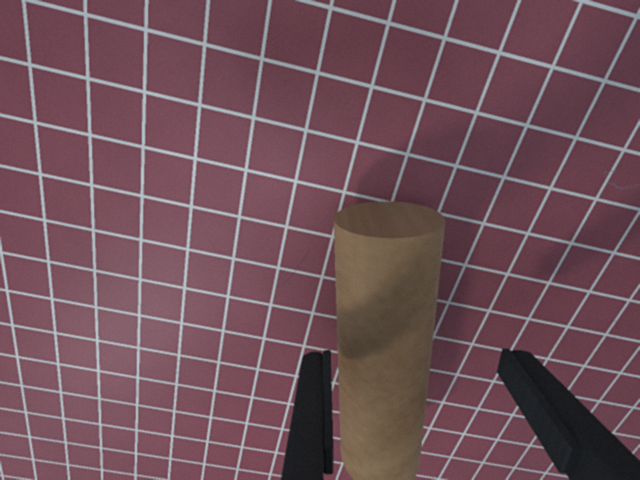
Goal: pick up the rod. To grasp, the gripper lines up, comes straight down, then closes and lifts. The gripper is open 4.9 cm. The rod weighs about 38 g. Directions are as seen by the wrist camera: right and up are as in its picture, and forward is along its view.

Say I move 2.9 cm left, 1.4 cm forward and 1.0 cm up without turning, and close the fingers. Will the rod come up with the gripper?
No.

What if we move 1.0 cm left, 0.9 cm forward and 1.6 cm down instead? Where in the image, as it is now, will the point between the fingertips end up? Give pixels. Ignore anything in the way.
(374, 399)

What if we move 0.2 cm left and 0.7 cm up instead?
(407, 336)
